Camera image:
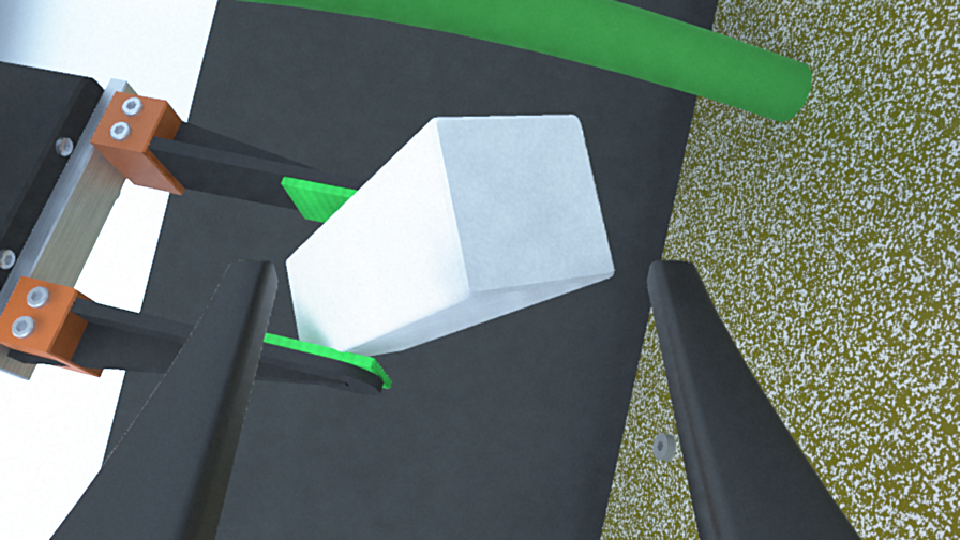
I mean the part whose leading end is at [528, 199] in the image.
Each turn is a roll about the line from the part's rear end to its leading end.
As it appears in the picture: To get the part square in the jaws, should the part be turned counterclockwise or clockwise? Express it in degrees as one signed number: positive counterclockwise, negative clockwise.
-29
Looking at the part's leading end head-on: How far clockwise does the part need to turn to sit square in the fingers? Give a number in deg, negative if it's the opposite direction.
29
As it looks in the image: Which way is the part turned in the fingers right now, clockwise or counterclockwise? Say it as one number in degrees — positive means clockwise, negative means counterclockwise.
-29
